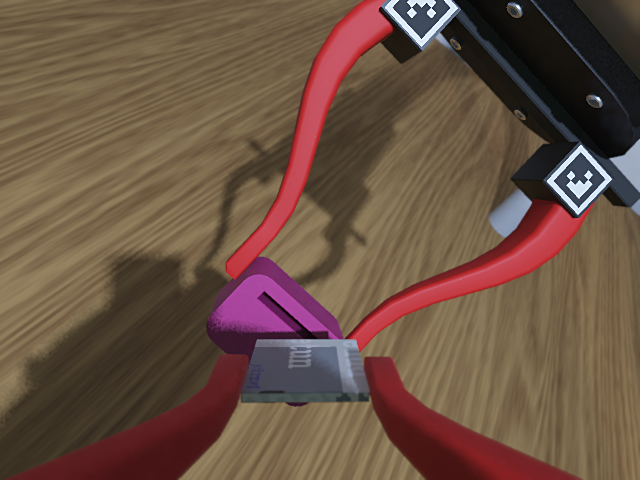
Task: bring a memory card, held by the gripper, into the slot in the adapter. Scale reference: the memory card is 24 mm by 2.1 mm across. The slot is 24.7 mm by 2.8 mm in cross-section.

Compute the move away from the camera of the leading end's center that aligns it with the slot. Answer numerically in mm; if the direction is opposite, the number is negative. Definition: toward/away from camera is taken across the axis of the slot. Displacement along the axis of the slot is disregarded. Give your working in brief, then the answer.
Leading end at (306, 343), slot at (292, 323)
Gap along the axis ≈ 23.9 mm
Pushed straight in, it lands at (301, 313)
Its miss has a component of 9.0 px closer to the camera
Scale that way ≈ 3.35 px/mm
Offset = 9.0 / 3.35 = 2.7 mm
So: 2.7

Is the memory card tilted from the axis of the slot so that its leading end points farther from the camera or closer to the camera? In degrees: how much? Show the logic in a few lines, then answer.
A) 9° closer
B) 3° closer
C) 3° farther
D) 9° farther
Leading end at (306, 343)
30 mm back along its center line: (305, 393)
If it were straight, that would be at (315, 400)
The difference has a component of 8.4 px closer to the camera
At about 4.89 px/mm, that's 8.4 / 4.89 = 1.7 mm
Its rear end leans asin(1.7 / 30) = 3° that way, so its leading end points farther from the camera
So: C

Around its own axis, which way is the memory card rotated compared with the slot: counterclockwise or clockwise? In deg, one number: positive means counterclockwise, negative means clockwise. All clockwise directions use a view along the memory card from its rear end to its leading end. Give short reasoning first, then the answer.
Across its leading end, its midline runs from (257, 343) to (355, 343)
Matched to the slot, that would run from (270, 310) to (341, 375)
So it's rolled about 44° counterclockwise
So: 44

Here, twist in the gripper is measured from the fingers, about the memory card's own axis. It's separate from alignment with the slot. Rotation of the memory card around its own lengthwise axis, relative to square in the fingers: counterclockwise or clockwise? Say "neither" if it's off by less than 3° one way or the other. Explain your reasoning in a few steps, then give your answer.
Across its leading end, its midline runs from (257, 343) to (355, 343)
Square in the fingers, that would run from (257, 342) to (355, 344)
So it's rolled about 1° counterclockwise
So: neither

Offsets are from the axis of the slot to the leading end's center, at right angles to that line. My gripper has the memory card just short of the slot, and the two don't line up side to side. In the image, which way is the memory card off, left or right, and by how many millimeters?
Right, 2.9 mm

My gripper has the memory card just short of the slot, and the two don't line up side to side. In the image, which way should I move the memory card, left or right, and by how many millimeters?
Left, 2.9 mm

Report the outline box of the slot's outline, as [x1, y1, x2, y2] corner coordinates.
[257, 291, 326, 354]

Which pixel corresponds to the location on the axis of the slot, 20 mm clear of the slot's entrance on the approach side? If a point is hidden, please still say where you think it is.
(295, 349)

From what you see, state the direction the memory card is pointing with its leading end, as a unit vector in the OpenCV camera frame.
[-0.02, -0.13, 0.99]

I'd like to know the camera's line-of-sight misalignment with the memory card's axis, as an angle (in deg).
18°

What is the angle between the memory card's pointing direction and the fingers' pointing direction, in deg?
0°

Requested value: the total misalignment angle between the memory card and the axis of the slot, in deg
5°
